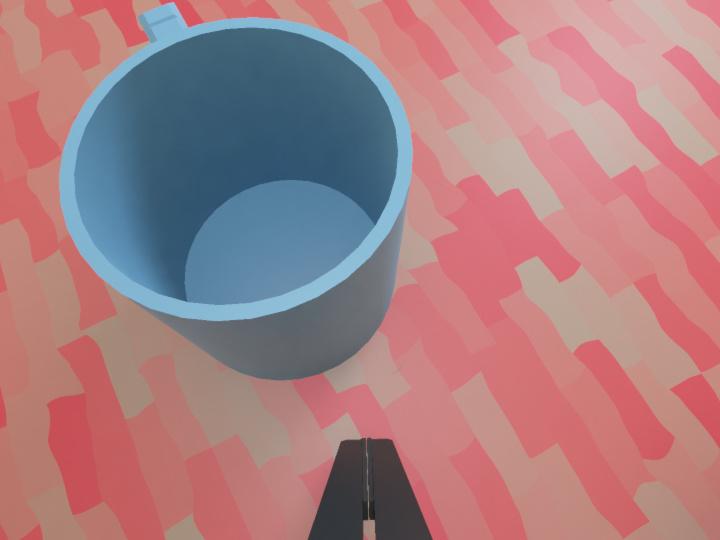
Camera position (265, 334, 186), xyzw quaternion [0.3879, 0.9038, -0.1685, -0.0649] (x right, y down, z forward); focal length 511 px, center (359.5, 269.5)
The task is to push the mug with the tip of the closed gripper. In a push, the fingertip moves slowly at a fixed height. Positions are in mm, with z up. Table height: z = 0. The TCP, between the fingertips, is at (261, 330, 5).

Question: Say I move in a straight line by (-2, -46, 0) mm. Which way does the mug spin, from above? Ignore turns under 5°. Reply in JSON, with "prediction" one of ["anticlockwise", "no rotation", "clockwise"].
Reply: {"prediction": "clockwise"}

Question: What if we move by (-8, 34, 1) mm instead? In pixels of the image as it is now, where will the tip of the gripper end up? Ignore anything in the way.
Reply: (460, 503)

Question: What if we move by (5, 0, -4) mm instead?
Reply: (356, 458)
